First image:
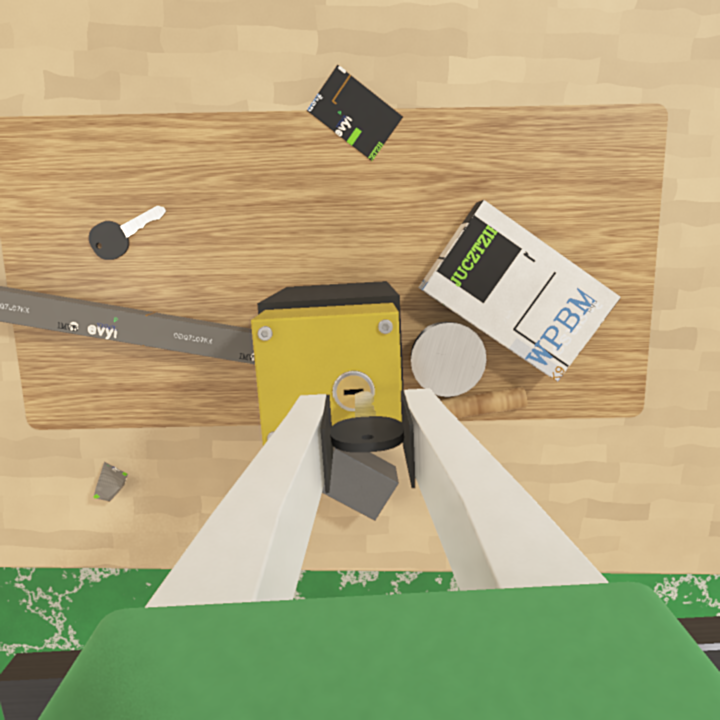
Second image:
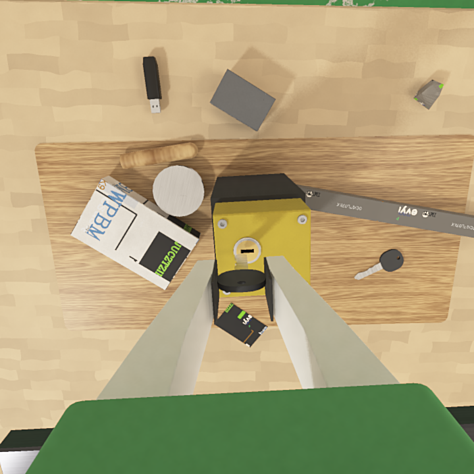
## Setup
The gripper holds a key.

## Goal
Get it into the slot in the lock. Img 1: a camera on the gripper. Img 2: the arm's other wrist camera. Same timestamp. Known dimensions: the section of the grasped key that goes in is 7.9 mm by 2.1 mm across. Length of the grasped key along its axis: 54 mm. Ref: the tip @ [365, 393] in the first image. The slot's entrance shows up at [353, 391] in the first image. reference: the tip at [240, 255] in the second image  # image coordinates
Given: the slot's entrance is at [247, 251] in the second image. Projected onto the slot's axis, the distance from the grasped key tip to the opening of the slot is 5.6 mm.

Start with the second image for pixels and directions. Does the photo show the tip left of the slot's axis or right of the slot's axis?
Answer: Left
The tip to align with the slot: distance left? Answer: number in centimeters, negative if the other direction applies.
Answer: -0.5
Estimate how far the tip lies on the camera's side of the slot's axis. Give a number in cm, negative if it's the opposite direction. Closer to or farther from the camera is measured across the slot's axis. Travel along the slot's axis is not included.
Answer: 0.0
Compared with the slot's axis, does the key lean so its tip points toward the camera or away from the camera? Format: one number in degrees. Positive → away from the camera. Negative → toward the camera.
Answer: 3
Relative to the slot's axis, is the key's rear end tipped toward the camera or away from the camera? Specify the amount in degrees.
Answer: Toward, 3°
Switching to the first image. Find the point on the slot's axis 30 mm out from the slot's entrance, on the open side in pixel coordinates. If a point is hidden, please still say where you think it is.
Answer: [353, 413]
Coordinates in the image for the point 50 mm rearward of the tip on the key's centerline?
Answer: [367, 442]
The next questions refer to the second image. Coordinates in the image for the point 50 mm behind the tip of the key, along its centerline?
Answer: [241, 286]
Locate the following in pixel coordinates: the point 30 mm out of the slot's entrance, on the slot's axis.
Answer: [249, 269]
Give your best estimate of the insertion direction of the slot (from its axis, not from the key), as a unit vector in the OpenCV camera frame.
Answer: [-0.01, -0.29, 0.96]
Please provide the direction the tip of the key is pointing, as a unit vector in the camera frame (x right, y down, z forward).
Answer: [-0.01, -0.24, 0.97]
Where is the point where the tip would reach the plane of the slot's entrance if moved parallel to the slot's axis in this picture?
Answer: [239, 252]
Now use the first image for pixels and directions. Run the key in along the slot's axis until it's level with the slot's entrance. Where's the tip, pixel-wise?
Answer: [364, 390]
